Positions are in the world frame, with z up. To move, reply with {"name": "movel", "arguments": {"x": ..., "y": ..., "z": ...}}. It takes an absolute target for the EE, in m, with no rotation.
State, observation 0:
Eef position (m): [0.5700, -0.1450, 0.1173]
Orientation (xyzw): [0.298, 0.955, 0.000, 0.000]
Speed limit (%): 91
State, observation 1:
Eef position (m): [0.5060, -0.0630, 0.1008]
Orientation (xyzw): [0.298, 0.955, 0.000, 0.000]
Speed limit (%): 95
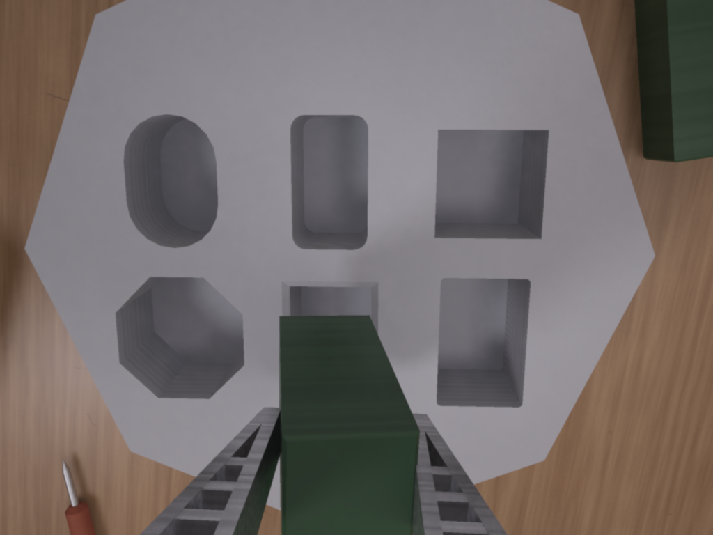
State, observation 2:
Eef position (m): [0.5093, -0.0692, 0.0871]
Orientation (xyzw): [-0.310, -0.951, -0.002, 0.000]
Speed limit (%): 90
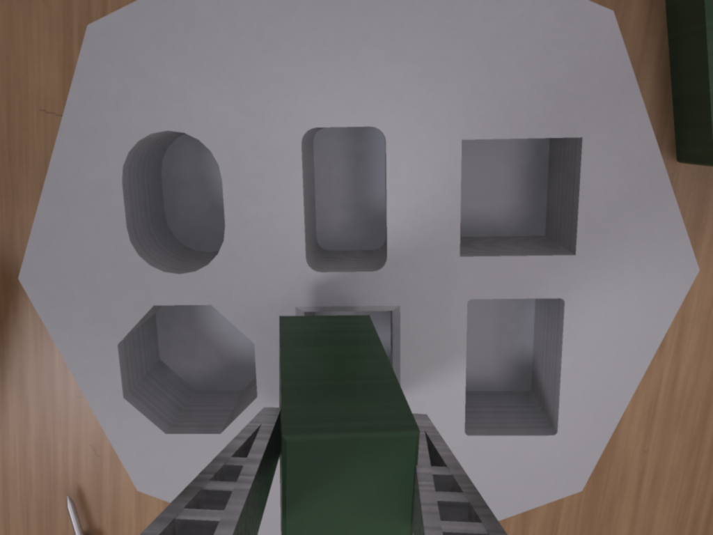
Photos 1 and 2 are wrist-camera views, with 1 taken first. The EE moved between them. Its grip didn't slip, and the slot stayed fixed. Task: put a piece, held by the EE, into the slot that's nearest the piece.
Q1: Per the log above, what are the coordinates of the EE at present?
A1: [0.5093, -0.0692, 0.0871]

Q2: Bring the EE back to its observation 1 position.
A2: {"name": "movel", "arguments": {"x": 0.5060, "y": -0.0630, "z": 0.1008}}
